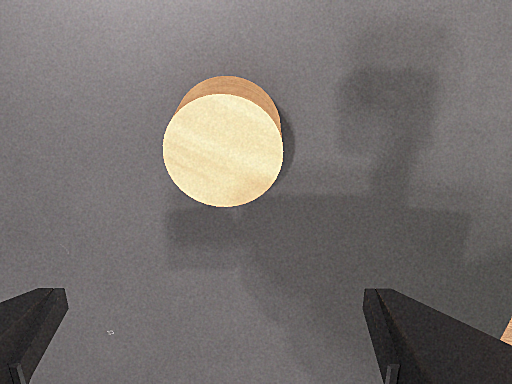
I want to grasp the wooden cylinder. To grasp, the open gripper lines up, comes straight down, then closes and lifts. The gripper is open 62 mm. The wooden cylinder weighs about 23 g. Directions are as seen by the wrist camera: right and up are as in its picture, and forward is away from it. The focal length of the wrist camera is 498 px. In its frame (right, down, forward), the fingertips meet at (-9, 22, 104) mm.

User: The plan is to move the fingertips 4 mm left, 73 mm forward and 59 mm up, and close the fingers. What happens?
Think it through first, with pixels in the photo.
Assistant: Open fingertips: (133, 90) and (306, 89)
Their height above the table: 14 mm
Way in: clear.
The fingers overlap it by 13 mm from their tips.
They meet a corner or a slope.
That's too steep for friction to hold.
Answer: It slips out as the fingers close.

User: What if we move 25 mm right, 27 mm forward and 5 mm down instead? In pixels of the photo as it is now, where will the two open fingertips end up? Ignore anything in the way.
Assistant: (198, 296) and (434, 297)

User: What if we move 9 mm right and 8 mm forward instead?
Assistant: (120, 290) and (396, 290)

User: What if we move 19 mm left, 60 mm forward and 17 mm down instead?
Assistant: (79, 308) and (266, 309)
